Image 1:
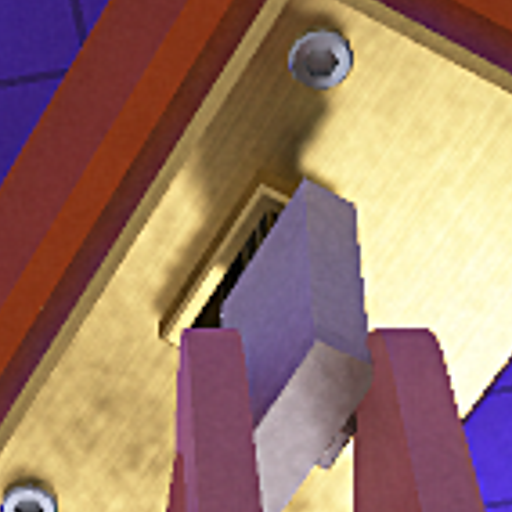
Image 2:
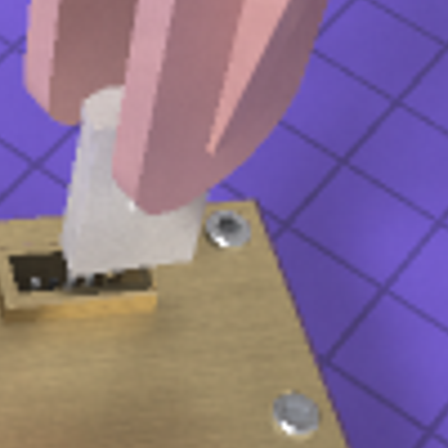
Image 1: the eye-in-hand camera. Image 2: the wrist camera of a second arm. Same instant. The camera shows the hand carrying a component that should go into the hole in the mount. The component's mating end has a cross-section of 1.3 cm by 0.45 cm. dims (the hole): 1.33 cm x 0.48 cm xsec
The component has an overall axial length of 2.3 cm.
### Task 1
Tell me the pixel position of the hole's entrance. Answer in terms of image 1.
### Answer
[251, 286]
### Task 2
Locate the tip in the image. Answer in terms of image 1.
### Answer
[287, 253]
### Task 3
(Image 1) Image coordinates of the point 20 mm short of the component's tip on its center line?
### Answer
[294, 404]
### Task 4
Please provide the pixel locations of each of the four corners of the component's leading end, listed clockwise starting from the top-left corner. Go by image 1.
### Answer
[304, 176], [355, 201], [271, 326], [221, 303]
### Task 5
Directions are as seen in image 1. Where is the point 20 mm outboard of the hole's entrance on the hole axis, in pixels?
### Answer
[258, 429]
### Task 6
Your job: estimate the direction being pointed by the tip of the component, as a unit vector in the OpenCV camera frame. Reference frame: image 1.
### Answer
[0.01, -0.52, 0.85]
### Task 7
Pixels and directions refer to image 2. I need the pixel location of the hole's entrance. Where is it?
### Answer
[74, 268]
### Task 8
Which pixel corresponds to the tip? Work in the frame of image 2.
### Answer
[125, 253]
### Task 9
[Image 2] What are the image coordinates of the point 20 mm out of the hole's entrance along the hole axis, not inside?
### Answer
[106, 140]
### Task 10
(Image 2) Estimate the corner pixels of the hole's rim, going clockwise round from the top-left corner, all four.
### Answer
[7, 255], [130, 244], [142, 282], [17, 293]
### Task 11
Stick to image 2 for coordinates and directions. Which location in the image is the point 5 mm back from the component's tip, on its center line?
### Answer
[132, 222]
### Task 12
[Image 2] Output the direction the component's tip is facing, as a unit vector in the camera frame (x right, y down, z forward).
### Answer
[-0.09, 0.76, 0.64]
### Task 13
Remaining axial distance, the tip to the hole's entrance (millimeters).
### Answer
2.2 mm
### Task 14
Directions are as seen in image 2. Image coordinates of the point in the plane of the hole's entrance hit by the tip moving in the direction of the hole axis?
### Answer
[121, 266]
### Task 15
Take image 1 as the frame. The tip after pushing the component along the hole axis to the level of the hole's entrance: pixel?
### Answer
[286, 239]
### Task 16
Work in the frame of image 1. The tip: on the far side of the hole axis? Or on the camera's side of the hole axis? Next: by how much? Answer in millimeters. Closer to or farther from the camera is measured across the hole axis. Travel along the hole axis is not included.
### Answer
Camera's side, 4.0 mm
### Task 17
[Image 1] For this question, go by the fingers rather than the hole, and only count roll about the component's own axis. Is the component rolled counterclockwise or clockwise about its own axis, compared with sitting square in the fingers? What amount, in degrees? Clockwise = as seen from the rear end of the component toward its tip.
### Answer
Clockwise, 26 deg
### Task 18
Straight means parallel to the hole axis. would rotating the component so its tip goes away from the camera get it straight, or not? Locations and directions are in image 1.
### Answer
yes
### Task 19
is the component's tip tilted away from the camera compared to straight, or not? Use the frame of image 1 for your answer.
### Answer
no
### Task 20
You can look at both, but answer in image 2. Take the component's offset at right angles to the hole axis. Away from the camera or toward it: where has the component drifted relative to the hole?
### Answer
Away from it
